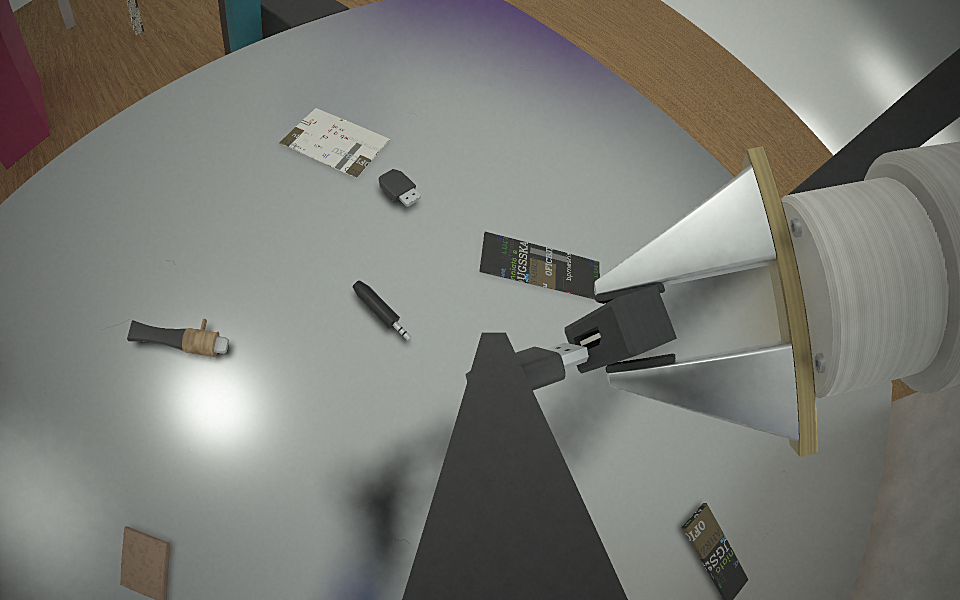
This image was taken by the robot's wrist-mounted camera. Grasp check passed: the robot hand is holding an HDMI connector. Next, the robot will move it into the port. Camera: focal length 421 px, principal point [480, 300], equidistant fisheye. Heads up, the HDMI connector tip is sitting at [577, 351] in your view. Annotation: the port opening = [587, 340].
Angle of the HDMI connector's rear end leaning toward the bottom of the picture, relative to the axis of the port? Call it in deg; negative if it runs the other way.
0
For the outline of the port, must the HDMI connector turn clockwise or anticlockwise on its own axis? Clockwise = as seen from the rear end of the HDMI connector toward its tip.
Anticlockwise
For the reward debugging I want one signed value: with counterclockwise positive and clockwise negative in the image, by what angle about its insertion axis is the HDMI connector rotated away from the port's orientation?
-16°
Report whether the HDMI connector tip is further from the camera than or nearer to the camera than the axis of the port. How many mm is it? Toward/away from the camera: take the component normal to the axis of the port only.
3.8 mm further
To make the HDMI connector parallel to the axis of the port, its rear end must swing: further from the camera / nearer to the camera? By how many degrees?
6° nearer
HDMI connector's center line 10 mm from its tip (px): [546, 362]
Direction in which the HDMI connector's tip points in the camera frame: [0.94, -0.26, 0.23]
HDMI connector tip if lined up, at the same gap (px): [581, 342]
